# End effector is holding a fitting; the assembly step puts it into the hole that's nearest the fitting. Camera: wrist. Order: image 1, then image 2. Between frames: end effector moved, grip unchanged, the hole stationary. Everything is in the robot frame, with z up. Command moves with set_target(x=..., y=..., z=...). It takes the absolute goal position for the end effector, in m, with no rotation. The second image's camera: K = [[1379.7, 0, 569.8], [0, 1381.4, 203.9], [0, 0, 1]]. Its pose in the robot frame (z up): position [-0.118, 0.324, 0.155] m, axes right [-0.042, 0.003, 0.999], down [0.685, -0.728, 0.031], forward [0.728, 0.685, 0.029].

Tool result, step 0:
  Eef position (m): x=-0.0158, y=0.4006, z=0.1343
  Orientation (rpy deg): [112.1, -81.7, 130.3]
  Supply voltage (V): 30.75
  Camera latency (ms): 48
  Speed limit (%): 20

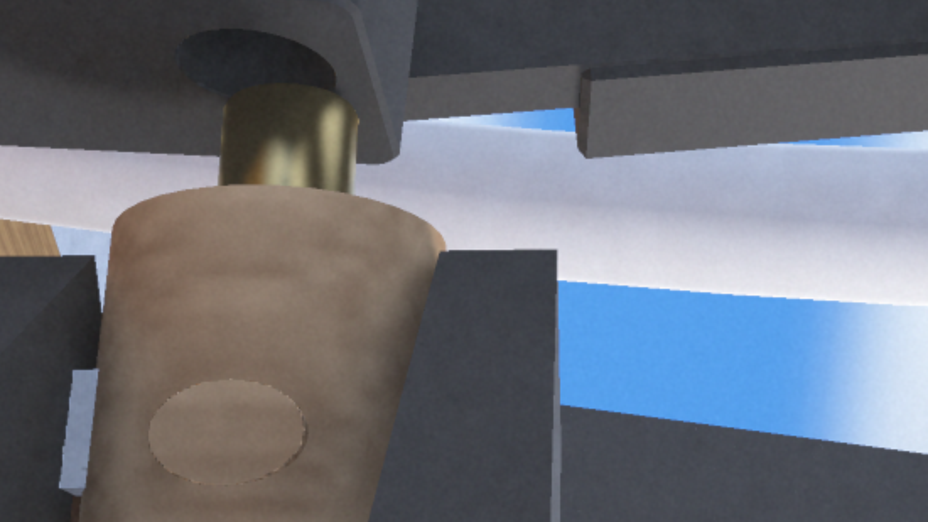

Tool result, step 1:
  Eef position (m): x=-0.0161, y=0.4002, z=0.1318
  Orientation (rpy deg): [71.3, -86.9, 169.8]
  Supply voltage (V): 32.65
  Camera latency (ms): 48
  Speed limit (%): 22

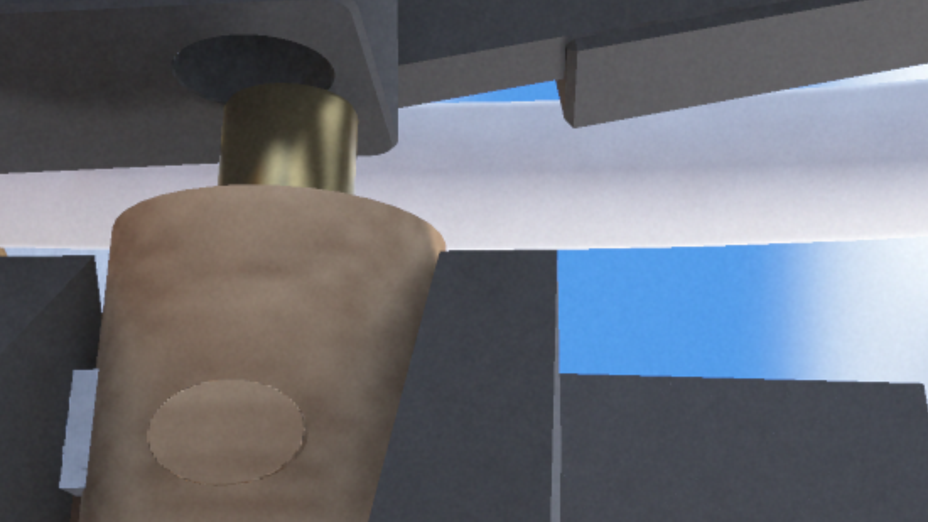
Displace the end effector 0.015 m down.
set_target(x=-0.0161, y=0.4002, z=0.1168)
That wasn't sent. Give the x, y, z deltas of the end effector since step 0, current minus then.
x=-0.0003, y=-0.0004, z=-0.0025
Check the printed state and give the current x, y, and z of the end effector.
x=-0.0161, y=0.4002, z=0.1318
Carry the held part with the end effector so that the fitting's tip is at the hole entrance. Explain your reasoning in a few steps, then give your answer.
Now at x=-0.0161, y=0.4002, z=0.1318
Move by x=-0.0049, y=-0.0003, z=-0.0029
x: -0.0161 - 0.0049 = -0.0210
y: 0.4002 - 0.0003 = 0.3999
z: 0.1318 - 0.0029 = 0.1289
Answer: set_target(x=-0.0210, y=0.3999, z=0.1289)
